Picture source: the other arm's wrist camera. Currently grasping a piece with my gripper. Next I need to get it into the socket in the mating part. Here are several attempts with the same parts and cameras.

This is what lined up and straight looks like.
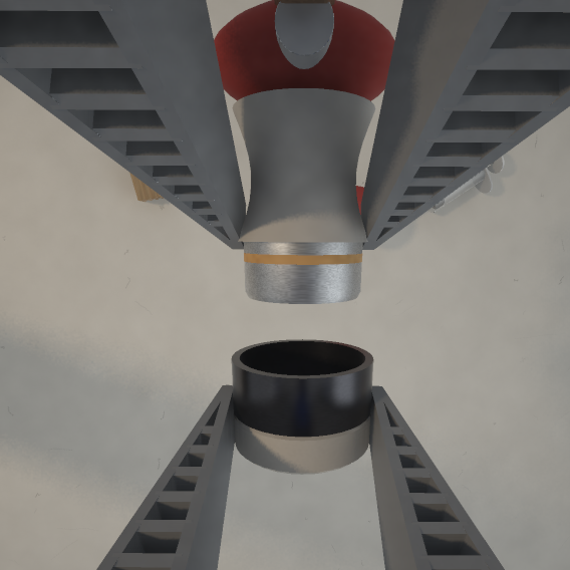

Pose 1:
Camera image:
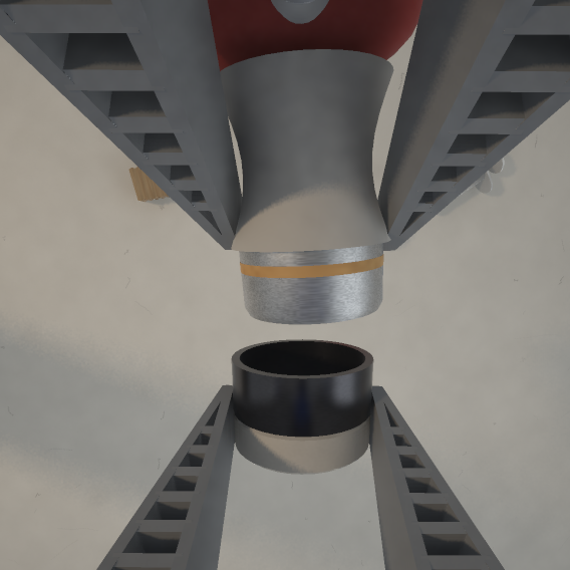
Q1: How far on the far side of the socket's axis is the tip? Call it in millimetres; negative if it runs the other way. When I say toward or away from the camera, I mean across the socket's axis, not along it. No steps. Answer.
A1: -17.4
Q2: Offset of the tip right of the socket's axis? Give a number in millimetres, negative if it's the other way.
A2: 2.4
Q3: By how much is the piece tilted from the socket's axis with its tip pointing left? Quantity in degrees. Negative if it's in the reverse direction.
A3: -3

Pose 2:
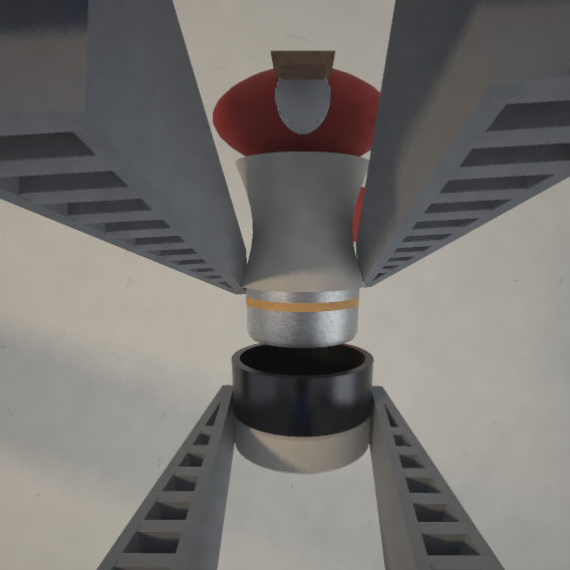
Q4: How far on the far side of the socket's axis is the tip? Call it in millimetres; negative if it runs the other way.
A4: 1.9
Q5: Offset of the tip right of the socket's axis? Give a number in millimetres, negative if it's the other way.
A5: -0.1
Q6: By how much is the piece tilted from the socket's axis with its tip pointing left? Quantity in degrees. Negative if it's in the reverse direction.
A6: 0

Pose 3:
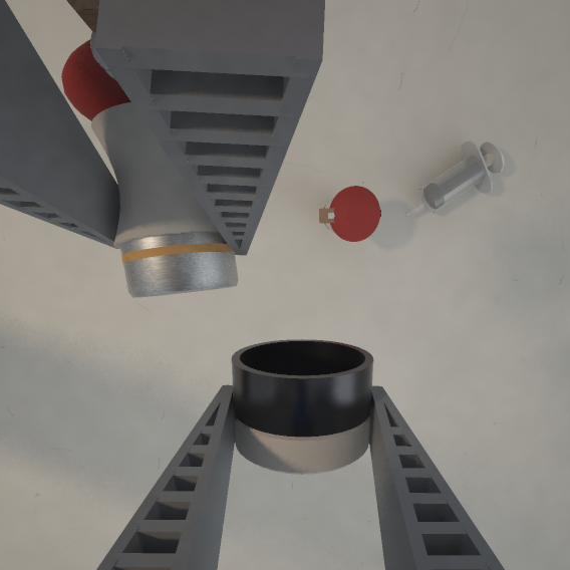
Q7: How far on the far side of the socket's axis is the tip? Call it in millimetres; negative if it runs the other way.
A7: 12.0
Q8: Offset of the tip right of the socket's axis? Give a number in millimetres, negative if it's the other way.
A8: -29.5
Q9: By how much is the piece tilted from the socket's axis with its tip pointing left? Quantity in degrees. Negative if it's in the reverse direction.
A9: -6

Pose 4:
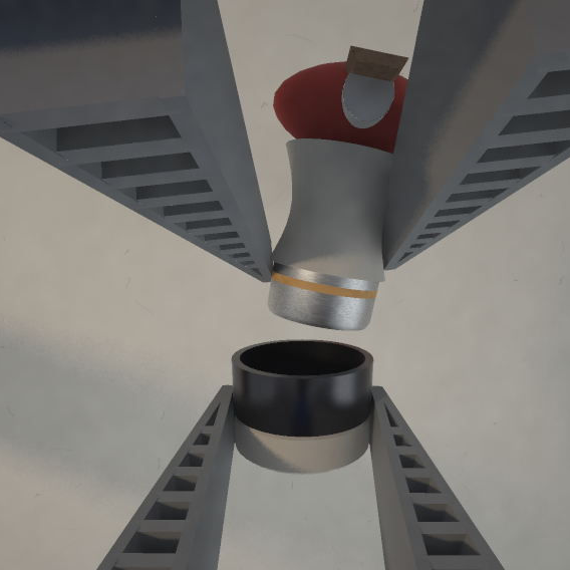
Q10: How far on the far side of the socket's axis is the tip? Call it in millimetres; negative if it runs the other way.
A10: 9.1
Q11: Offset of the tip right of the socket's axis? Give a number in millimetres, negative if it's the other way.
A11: 3.9
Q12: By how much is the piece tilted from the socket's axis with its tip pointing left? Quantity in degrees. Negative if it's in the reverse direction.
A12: 10

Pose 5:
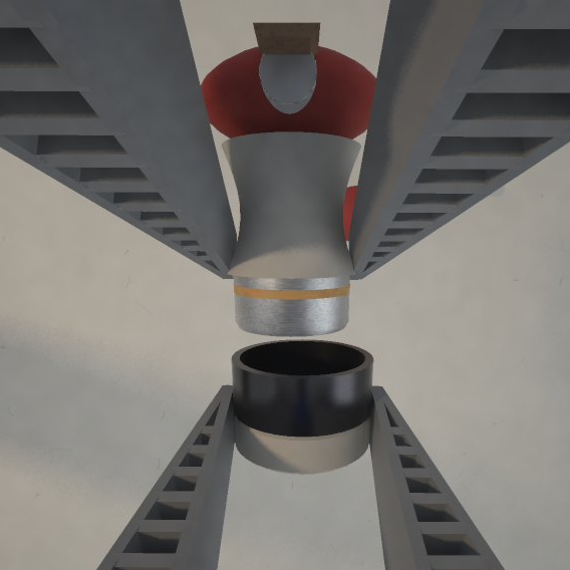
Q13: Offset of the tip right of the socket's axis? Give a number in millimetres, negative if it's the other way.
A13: -2.6
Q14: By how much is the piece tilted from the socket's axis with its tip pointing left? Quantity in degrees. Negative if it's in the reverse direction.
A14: 0

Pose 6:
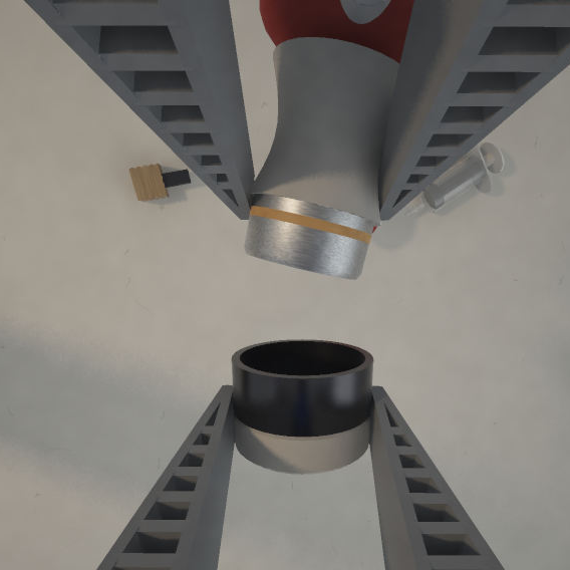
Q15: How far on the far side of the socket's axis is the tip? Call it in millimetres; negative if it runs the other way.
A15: -2.2
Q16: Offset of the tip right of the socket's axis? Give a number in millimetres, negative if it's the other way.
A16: -0.3
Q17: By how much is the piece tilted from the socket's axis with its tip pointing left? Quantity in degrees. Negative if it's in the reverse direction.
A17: 13

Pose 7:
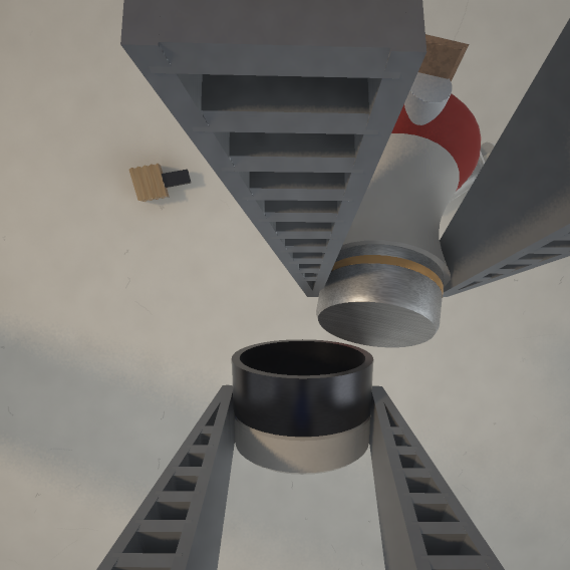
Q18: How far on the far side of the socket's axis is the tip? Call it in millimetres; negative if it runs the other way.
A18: -7.4
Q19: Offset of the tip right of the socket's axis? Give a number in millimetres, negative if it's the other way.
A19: 17.4
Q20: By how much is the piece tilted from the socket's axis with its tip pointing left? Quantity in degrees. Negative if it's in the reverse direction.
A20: 7
